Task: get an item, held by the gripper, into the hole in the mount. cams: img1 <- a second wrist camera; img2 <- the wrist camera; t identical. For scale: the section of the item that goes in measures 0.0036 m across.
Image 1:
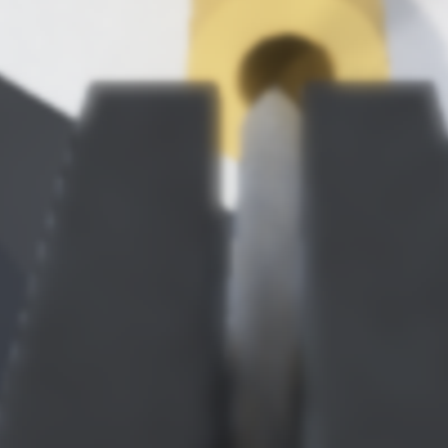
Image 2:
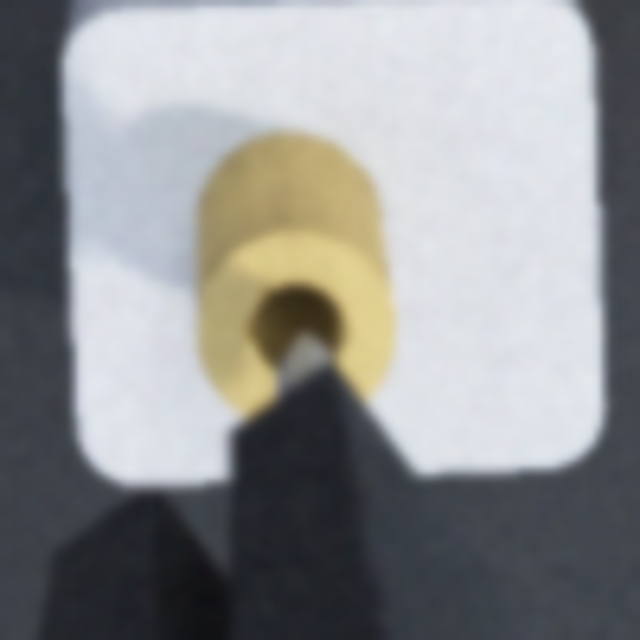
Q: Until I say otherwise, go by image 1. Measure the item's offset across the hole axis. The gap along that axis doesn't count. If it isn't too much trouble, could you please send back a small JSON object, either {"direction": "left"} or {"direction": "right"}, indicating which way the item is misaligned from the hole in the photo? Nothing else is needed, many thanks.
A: {"direction": "left"}
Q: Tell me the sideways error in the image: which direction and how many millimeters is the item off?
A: Left, 1 mm
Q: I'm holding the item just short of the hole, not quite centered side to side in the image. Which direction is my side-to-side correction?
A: Rightward.
